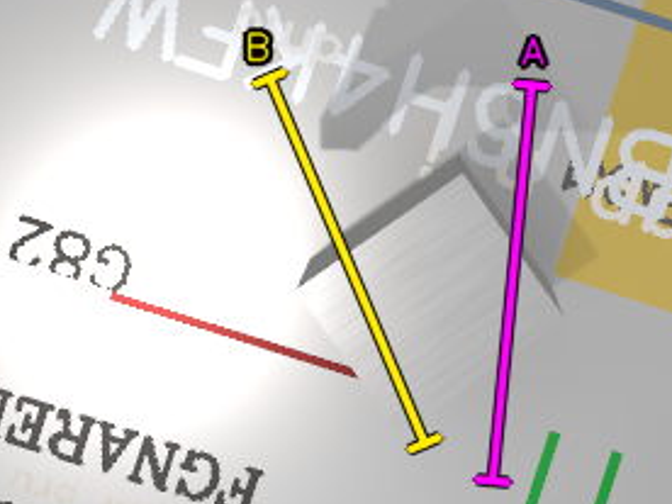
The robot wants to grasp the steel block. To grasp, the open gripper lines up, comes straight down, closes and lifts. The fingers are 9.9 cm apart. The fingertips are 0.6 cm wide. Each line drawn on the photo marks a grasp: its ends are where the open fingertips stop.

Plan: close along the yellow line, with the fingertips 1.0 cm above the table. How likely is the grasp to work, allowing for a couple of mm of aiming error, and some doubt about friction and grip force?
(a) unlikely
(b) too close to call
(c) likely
c
